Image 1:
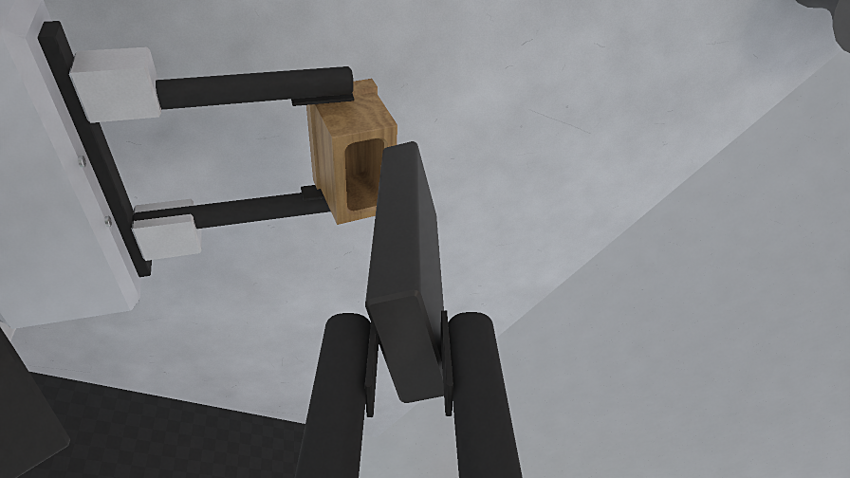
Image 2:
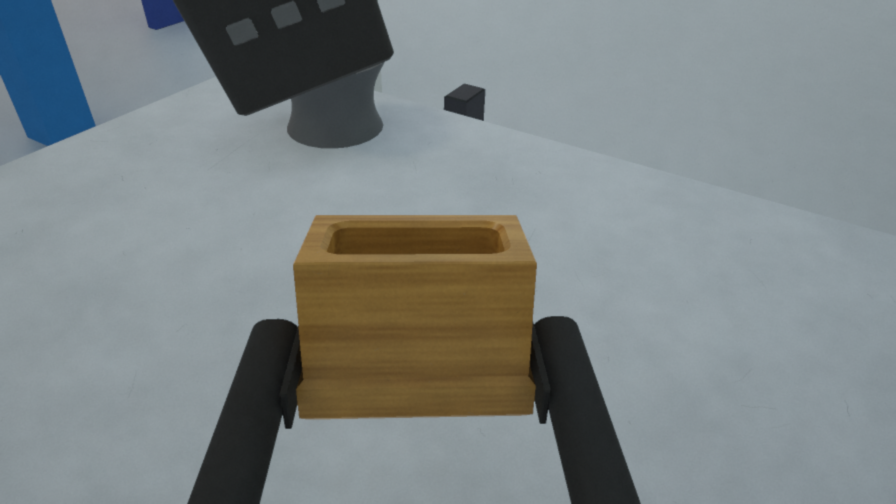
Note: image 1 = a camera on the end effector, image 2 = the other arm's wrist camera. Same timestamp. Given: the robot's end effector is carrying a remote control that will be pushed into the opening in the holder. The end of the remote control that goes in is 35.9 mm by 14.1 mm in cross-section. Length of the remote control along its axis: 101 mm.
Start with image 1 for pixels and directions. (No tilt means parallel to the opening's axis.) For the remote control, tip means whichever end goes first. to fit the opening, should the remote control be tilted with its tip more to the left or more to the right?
left
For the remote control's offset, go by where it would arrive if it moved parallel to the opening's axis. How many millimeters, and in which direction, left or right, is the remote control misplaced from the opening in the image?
15.3 mm, right
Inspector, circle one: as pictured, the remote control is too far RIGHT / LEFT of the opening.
Right
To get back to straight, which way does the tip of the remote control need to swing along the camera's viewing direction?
Toward the camera
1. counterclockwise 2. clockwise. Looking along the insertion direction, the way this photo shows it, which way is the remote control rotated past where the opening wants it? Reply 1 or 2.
1
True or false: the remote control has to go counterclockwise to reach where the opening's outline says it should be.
False.
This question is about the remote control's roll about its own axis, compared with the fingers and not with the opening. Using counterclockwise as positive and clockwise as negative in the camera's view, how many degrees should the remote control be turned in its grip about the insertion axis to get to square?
-14°
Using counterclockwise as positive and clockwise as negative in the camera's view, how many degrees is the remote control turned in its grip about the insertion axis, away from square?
+14°
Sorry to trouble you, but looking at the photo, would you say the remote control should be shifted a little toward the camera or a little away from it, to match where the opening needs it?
away
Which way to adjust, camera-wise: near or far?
Far.
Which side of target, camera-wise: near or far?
Near.
